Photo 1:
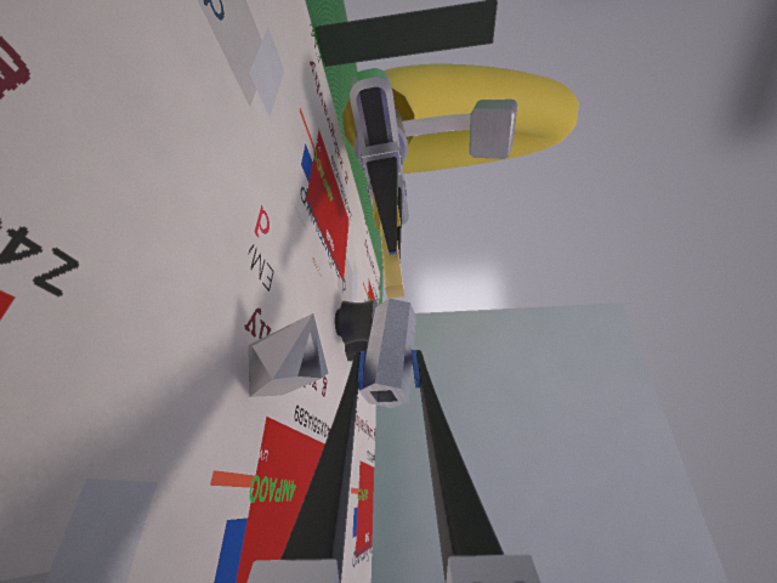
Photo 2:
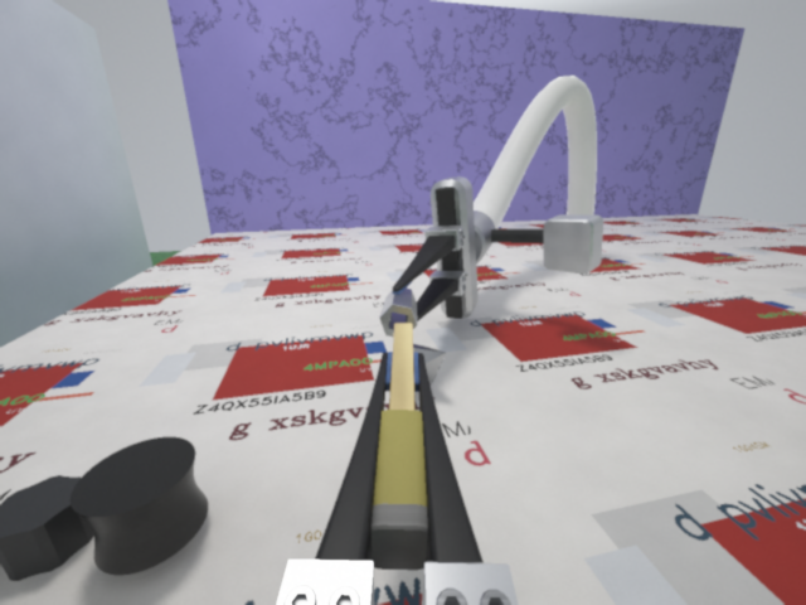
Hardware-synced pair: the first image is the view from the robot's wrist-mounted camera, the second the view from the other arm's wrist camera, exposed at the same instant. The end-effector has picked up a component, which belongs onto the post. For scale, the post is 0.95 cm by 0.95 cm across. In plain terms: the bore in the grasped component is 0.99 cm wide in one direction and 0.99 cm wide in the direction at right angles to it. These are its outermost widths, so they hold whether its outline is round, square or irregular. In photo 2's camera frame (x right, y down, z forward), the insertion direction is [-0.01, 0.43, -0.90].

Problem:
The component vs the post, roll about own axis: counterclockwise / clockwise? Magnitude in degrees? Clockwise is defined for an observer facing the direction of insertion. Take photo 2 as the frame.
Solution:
Counterclockwise, 11 degrees
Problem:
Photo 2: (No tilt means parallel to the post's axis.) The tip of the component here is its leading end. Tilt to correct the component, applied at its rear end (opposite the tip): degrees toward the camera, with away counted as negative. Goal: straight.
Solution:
11°
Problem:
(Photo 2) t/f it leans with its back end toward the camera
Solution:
false
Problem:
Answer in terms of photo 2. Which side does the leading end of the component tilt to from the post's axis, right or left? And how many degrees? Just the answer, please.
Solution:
Left, 1 degree
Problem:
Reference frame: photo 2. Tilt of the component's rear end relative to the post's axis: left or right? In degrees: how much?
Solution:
Right, 1 degree
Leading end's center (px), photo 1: (396, 311)
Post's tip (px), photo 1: (395, 291)
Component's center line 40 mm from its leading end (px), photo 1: (386, 380)
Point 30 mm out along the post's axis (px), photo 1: (399, 336)
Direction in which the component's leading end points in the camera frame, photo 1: [0.12, -0.72, 0.69]
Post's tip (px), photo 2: (403, 331)
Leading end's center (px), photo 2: (398, 322)
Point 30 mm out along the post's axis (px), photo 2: (403, 306)
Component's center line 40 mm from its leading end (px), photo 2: (400, 303)
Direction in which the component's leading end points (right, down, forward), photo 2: [-0.03, 0.25, -0.97]
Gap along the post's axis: 11.6 mm
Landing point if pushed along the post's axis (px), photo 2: (397, 332)
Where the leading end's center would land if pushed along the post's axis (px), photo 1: (394, 295)
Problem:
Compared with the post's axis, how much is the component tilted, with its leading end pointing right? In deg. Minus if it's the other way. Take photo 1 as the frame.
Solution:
11
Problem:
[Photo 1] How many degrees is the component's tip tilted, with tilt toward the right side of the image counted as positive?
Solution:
11°
